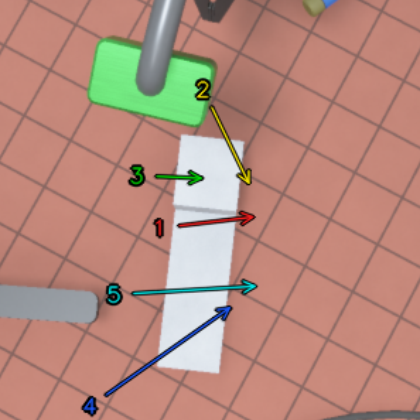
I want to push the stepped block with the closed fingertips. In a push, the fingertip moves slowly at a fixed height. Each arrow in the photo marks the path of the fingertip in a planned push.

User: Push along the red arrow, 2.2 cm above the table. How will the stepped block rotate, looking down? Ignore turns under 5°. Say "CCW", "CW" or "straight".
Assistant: straight
